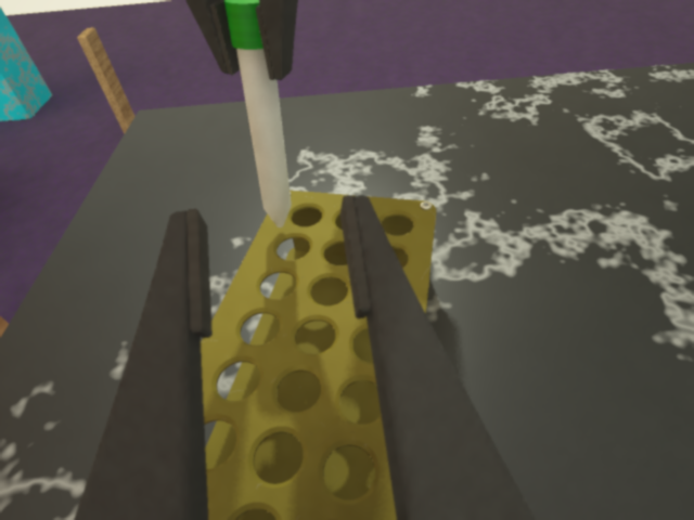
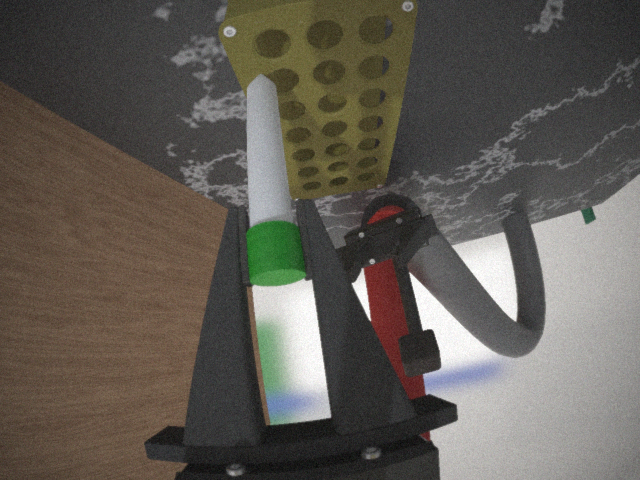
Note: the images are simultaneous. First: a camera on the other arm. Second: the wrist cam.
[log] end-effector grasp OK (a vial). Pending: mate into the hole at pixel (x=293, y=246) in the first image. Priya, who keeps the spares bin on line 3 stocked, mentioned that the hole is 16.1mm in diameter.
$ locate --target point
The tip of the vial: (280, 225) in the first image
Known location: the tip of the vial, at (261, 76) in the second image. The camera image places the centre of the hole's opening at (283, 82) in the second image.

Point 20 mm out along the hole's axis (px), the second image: (286, 109)
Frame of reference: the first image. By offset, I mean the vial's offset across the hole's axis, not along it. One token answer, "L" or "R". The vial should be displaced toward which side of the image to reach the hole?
R
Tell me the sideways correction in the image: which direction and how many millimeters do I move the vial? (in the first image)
Right, 4 mm
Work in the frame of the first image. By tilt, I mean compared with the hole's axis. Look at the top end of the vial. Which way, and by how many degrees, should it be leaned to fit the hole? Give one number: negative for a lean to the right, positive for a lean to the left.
+4°
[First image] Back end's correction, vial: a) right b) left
b
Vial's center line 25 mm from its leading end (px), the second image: (262, 108)
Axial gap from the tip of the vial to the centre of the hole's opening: 4 mm
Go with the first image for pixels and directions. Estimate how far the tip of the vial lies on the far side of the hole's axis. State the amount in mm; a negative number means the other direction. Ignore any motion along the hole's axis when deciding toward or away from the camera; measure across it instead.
12
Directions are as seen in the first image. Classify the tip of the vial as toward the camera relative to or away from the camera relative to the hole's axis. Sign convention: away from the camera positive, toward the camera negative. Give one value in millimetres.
12
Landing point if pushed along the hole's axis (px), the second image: (260, 72)
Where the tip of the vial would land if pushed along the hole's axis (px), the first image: (281, 231)
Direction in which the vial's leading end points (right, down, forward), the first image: [0.01, 0.75, 0.66]
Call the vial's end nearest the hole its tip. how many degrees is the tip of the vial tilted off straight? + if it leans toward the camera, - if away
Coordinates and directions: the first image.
+4°
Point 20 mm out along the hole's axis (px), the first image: (285, 213)
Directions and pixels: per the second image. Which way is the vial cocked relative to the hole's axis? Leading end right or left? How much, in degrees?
Left, 1 deg
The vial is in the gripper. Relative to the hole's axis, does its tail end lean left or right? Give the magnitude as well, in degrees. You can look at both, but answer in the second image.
Right, 1 deg
